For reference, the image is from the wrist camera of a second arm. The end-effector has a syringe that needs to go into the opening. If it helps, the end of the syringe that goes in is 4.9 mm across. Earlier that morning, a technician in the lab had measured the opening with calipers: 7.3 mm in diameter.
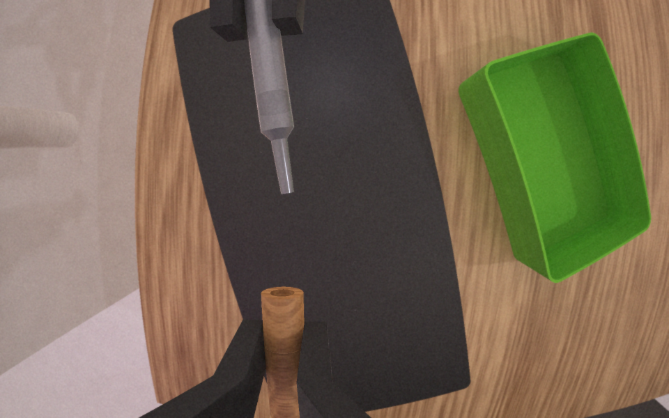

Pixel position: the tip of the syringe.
(287, 192)
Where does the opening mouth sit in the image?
(282, 292)
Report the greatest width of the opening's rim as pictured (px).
24 px
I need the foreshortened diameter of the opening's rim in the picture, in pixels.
7 px
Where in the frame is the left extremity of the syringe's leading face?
(281, 193)
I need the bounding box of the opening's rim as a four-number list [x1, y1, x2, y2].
[270, 289, 294, 296]
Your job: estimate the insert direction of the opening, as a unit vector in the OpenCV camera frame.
[0.00, 1.00, 0.07]
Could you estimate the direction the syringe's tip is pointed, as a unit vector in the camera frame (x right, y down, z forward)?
[0.15, 0.98, 0.15]
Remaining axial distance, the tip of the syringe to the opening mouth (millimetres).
29.8 mm
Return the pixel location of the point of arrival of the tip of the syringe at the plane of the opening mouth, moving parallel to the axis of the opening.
(289, 288)
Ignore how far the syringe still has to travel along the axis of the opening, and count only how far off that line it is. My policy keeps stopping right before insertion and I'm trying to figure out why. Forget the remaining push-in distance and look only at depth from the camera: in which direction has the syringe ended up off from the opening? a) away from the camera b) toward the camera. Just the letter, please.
a
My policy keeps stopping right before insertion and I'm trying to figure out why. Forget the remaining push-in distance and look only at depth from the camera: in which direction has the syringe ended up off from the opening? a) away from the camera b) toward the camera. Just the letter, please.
a
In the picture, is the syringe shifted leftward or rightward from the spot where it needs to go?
It's shifted rightward.
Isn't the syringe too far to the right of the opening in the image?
Yes
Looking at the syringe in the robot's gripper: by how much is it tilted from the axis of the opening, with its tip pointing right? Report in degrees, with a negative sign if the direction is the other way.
+9
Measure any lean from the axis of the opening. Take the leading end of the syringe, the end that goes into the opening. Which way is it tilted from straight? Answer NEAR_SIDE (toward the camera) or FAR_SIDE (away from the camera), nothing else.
FAR_SIDE
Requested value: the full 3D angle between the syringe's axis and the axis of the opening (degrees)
10°
